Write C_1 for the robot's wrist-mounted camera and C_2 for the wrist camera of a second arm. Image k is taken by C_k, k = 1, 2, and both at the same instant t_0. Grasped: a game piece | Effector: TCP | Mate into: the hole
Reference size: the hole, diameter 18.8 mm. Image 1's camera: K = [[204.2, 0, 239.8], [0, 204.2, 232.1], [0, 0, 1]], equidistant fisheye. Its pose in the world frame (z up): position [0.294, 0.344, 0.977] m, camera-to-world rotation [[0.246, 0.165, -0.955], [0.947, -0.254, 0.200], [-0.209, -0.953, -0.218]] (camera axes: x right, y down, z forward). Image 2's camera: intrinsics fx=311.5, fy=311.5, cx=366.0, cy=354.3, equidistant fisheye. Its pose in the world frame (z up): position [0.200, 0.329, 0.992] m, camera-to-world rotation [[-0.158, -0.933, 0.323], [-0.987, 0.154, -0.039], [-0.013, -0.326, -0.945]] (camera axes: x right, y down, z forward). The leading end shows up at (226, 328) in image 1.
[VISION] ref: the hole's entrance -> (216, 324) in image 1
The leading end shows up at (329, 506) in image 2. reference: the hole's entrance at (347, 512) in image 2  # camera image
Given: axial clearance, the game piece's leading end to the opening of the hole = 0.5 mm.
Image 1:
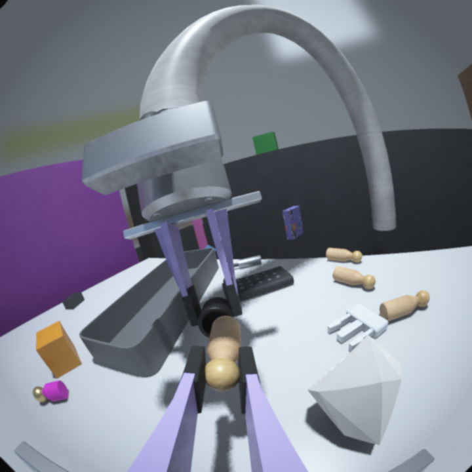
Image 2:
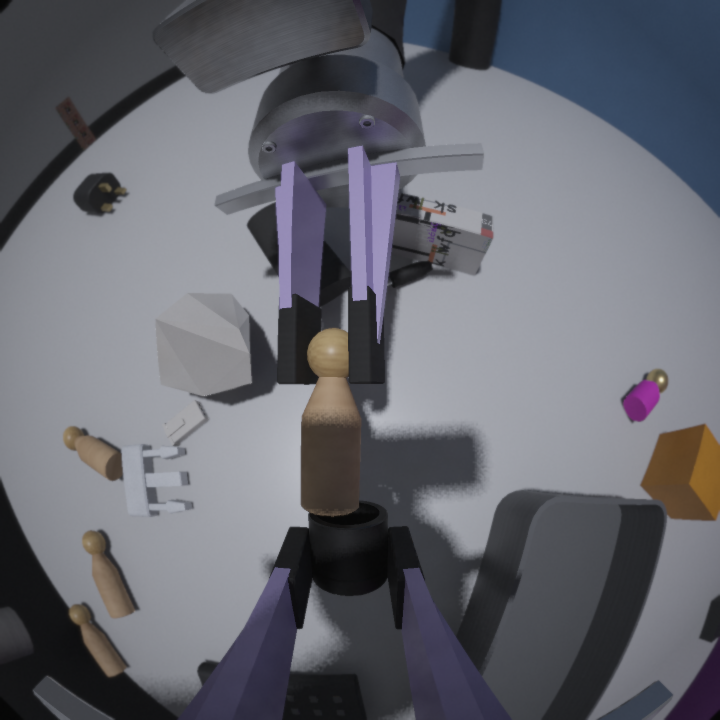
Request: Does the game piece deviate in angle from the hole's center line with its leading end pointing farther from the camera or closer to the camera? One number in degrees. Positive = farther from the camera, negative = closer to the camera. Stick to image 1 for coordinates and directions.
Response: -2
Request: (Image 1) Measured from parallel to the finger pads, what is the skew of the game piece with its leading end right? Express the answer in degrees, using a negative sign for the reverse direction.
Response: 2
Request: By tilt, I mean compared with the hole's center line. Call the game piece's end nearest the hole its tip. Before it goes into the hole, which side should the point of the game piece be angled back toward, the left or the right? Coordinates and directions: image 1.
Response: It should be angled back toward the left.
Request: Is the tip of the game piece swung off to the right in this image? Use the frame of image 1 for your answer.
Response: Yes.
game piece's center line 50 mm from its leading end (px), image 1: (221, 378)
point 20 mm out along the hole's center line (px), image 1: (214, 339)
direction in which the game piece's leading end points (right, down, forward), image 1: [-0.02, -0.02, 1.00]
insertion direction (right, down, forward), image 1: [-0.05, 0.01, 1.00]
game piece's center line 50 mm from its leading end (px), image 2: (334, 345)
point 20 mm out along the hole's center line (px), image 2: (346, 448)
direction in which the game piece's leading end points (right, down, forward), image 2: [-0.03, 0.99, -0.13]
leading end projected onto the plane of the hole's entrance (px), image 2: (329, 507)
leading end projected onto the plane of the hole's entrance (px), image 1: (226, 327)
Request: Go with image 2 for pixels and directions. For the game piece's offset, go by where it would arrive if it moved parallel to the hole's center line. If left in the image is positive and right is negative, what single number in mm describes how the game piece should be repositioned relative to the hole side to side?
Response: -5.4 mm
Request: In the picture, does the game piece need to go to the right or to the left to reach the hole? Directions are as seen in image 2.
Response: It needs to go to the right.
